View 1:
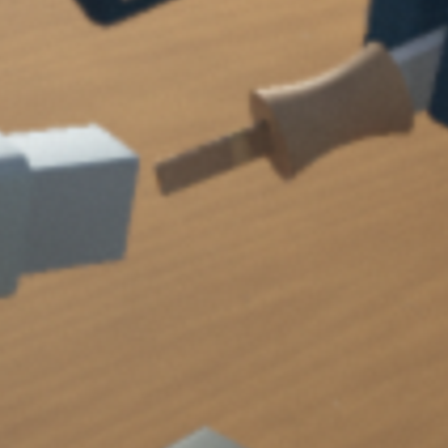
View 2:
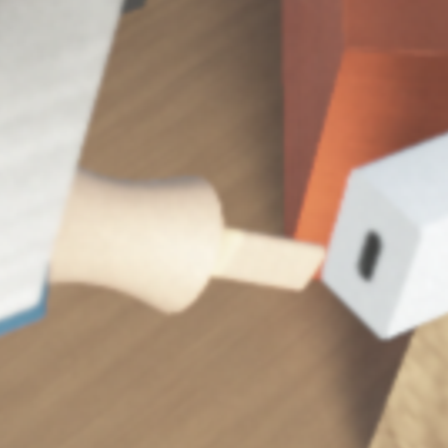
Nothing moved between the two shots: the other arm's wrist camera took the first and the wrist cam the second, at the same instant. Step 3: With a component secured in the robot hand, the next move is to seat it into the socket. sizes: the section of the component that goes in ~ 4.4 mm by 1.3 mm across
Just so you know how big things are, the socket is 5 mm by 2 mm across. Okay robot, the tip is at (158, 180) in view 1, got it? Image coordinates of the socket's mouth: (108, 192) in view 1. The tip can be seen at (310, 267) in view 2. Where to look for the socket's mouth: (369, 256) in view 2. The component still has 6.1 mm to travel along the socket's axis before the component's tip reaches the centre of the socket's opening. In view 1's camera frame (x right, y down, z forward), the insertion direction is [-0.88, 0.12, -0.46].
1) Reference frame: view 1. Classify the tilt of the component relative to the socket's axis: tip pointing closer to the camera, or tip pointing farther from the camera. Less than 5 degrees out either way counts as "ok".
Farther

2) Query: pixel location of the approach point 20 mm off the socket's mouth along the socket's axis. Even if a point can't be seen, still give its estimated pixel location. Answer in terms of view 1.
(254, 173)

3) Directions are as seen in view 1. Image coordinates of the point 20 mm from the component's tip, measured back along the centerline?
(323, 114)

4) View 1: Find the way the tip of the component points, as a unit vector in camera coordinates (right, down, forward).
[-0.93, 0.36, -0.07]

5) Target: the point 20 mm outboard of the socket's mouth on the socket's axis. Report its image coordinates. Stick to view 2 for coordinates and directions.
(173, 335)

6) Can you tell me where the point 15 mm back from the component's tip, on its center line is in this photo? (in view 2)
(163, 242)

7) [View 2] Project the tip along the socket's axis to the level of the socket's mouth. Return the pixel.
(368, 244)

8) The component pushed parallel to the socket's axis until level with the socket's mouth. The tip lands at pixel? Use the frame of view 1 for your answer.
(112, 186)
